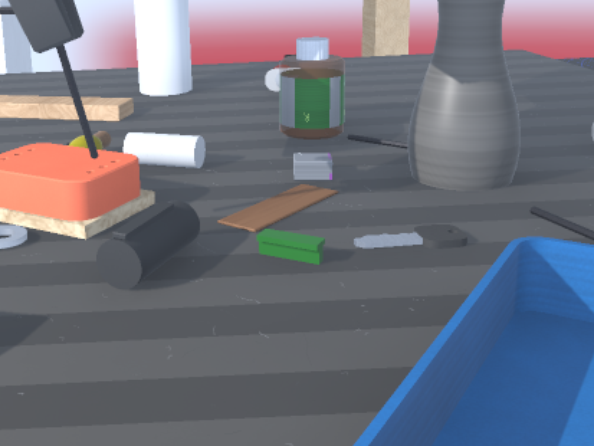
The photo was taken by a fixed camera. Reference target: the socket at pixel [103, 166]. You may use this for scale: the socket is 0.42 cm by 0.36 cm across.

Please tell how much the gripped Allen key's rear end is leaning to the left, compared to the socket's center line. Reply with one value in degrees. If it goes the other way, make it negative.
+12
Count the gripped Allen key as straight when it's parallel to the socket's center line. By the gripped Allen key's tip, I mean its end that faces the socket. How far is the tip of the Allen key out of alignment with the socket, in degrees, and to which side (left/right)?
12 degrees, right
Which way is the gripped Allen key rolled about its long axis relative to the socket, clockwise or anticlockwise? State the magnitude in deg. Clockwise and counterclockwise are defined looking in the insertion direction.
Can't tell exactly from this view: probably between 33 degrees clockwise and 48 degrees anticlockwise. I'd look again from closer, or from another side.
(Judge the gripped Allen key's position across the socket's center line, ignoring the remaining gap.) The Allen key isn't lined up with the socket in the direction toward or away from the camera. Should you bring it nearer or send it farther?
Farther
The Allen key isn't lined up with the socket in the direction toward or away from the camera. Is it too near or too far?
Too near
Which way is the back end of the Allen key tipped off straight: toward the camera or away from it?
The back end is tipped toward the camera.
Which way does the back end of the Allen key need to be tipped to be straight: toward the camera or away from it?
The back end needs to be tipped away from the camera.
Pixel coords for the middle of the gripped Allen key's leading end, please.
[95, 156]
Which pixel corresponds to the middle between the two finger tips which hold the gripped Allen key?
[61, 45]
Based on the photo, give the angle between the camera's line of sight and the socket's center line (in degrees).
74 degrees
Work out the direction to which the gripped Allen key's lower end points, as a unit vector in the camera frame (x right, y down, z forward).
[0.23, 0.83, 0.51]
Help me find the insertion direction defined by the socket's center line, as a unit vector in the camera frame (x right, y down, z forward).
[0.05, 0.96, 0.26]
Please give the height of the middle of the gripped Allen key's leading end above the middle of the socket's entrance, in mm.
11.8 mm
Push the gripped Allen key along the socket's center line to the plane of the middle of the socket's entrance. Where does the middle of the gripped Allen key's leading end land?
[96, 183]
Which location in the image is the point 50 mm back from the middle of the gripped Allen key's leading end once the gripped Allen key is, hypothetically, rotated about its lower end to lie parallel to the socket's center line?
[87, 39]
